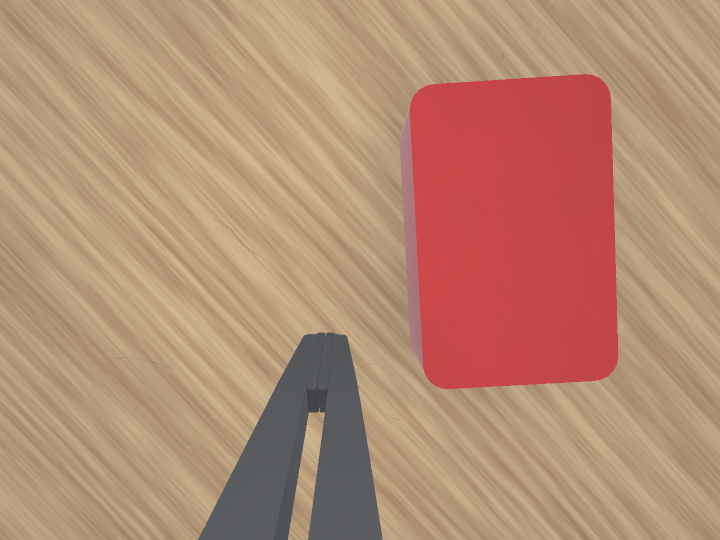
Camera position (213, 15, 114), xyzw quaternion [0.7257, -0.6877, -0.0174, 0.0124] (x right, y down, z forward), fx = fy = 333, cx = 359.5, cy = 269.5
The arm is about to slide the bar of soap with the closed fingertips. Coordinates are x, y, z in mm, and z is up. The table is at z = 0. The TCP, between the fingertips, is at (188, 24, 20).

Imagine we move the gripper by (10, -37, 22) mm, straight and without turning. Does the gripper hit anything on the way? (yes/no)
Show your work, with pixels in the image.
Path of the gripper's tip: (326, 343) to (487, 332)
Height above the table: 20 mm to 42 mm
Nothing is in the way.
Answer: no

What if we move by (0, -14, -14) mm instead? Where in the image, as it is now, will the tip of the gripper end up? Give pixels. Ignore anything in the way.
(375, 334)

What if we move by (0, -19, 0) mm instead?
(393, 347)

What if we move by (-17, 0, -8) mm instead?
(326, 390)
